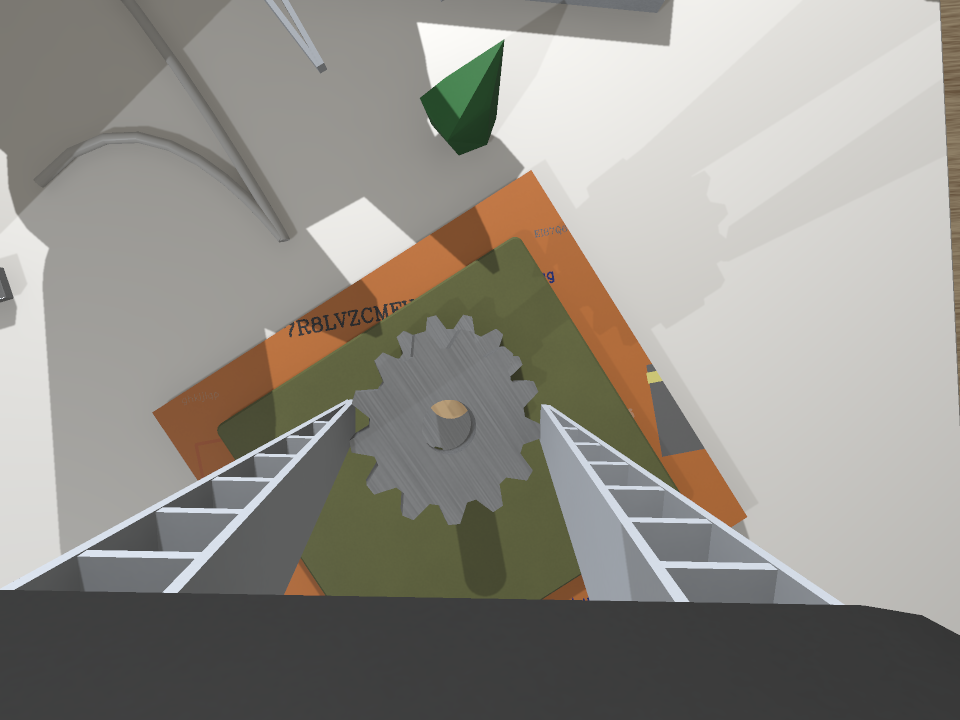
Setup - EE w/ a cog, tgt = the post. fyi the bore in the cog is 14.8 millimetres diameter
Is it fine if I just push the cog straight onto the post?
No. Swing the cog's back end 9.4° left, pivoting on its leading end. Move the cog 1.2 mm right and 6.3 mm toward the top of the picture. Then push it straight on.
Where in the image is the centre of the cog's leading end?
(445, 423)
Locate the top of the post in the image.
(450, 396)
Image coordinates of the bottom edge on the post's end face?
(450, 418)
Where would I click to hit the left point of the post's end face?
(427, 396)
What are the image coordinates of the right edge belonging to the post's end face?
(472, 396)
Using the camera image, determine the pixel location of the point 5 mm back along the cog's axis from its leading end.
(447, 425)
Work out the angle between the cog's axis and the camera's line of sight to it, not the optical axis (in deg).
10.4
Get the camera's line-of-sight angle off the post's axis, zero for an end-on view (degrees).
5.2
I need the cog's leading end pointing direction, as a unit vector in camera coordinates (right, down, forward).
[-0.19, -0.02, 0.98]
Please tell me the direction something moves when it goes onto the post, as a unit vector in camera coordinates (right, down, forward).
[-0.02, -0.04, 1.00]
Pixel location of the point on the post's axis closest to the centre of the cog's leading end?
(449, 401)
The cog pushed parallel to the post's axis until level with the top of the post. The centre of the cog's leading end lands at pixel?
(446, 416)
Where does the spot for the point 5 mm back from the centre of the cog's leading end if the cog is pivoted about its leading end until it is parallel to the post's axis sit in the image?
(444, 426)
